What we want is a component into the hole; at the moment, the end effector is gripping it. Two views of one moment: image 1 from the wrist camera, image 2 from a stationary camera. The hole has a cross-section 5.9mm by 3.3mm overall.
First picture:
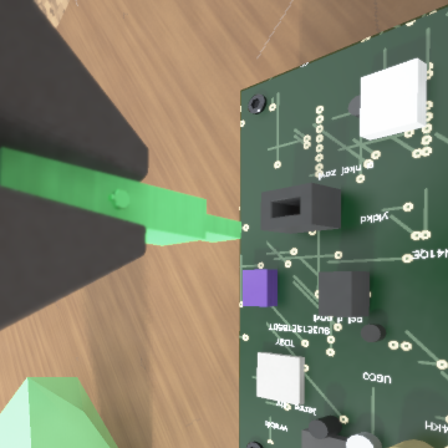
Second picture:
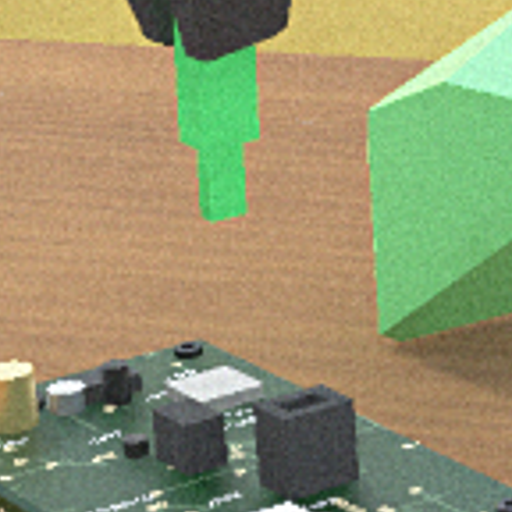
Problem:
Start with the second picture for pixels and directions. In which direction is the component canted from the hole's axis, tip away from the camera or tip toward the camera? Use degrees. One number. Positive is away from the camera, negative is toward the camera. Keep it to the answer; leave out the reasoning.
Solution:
+3

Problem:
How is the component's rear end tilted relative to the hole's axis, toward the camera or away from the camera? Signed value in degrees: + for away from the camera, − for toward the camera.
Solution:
-3

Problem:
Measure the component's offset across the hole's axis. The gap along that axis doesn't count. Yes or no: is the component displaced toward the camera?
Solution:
No

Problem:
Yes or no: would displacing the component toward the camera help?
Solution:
Yes

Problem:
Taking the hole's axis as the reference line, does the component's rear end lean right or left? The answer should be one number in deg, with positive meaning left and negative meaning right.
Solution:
-2

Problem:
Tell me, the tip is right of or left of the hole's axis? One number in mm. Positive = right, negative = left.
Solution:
-8.0

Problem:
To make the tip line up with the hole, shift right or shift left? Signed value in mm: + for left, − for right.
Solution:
-8.0
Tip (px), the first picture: [227, 232]
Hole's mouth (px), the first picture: [285, 207]
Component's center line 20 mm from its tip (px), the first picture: [131, 213]
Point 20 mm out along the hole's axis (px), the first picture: [219, 196]
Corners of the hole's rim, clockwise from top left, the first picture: [271, 201], [299, 196], [299, 213], [270, 217]
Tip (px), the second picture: [223, 215]
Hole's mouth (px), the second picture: [303, 401]
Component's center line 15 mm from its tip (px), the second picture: [217, 102]
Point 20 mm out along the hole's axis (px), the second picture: [291, 254]
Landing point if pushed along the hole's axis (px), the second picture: [239, 397]
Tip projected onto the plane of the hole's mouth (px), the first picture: [311, 241]
